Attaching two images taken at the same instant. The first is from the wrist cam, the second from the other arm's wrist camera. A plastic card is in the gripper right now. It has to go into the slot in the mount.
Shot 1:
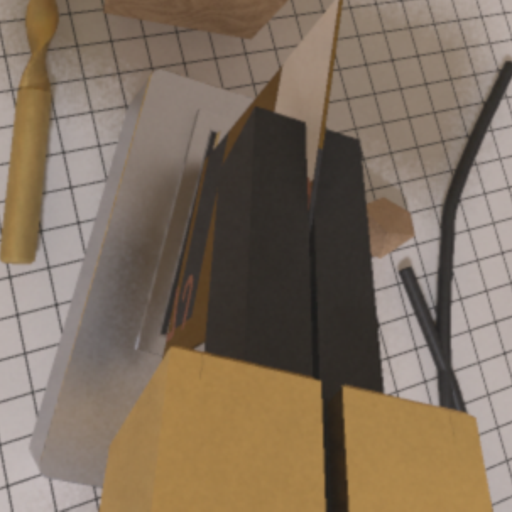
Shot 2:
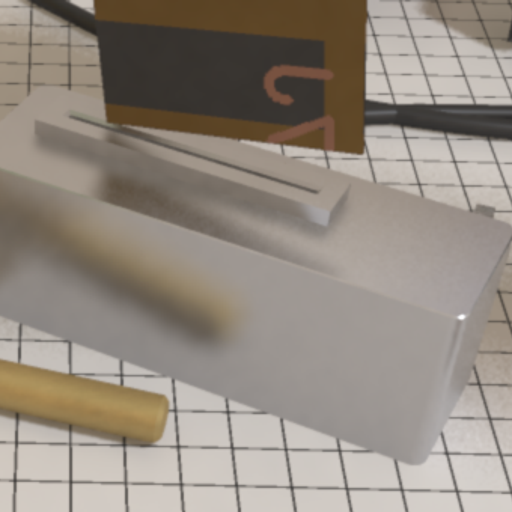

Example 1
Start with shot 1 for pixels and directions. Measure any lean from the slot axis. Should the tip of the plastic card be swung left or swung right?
It should be swung right.

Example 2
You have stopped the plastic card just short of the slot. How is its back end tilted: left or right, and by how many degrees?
Right, 2°

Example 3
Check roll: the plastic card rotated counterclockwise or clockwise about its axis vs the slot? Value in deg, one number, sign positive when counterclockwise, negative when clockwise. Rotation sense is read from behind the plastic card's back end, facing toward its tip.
0

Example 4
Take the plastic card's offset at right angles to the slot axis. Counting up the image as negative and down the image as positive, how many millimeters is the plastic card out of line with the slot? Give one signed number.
+8.1 mm

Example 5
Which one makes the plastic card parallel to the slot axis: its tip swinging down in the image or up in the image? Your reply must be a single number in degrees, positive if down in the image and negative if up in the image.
-10
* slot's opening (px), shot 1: [190, 228]
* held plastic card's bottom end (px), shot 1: [185, 257]
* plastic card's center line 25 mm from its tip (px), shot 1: [214, 229]
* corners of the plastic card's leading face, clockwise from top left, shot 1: [203, 165], [206, 166], [165, 361], [161, 360]
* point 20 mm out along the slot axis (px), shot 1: [210, 218]
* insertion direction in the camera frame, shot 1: [-0.35, 0.25, 0.90]
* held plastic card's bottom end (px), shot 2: [230, 138]
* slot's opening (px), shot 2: [189, 150]
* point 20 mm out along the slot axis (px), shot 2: [199, 57]
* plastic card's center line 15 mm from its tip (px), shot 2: [226, 64]
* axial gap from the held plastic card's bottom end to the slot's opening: 0.58 cm
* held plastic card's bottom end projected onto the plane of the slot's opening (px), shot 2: [226, 164]
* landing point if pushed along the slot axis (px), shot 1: [180, 259]
